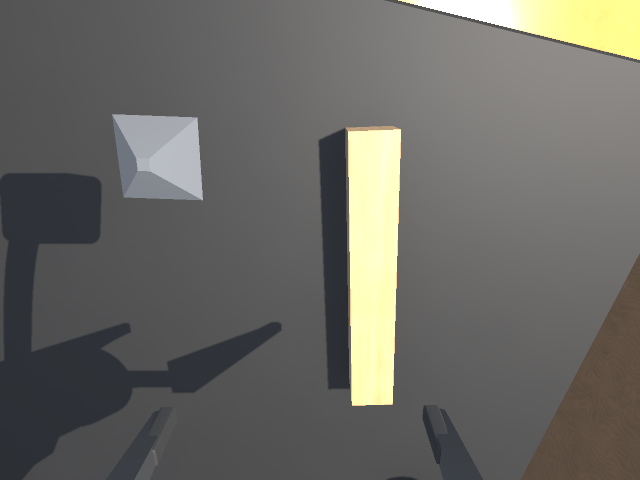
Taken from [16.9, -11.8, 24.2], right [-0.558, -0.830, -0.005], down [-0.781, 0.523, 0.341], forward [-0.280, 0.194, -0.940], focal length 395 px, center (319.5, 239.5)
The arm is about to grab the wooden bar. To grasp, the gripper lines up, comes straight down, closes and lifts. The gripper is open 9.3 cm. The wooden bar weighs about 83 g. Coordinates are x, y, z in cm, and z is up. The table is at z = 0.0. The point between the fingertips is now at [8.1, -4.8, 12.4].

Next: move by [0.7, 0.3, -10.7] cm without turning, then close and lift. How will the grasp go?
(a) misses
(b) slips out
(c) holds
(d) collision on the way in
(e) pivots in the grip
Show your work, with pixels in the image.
Open fingertips: [224, 279] and [372, 277]
Their height above the table: 1.7 cm
Way in: a finger hits the wooden bar at [375, 290].
Answer: d

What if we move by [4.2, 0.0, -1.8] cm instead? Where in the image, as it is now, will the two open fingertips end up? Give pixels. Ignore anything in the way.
[122, 308] and [359, 305]

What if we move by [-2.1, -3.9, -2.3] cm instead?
[295, 365] and [512, 363]
